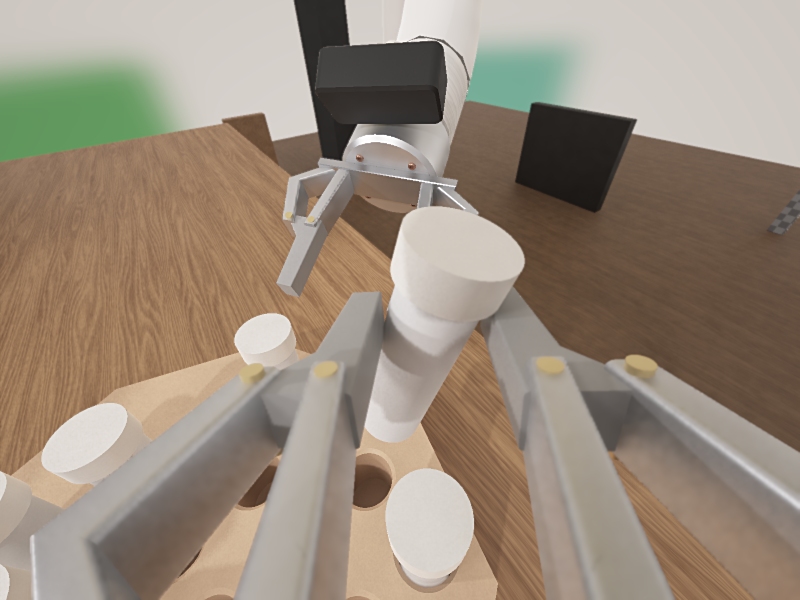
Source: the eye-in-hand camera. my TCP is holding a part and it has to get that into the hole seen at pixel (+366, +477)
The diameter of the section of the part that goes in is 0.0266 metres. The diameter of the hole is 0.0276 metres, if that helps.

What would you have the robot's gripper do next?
Swing the part's upper end 14.0° left and 4.9° away from the camera, pivoting on its tip. Move the part 16.5 mm left and 2.8 mm toward the camera. Then guide it straight in.
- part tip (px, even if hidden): (389, 413)
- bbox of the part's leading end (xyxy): [362, 388, 415, 440]
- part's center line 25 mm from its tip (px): (402, 382)
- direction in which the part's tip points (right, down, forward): [-0.22, 0.71, 0.67]
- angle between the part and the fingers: 73.7°
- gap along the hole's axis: 56.1 mm
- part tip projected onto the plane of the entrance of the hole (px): (395, 464)
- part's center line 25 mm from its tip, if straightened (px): (386, 380)
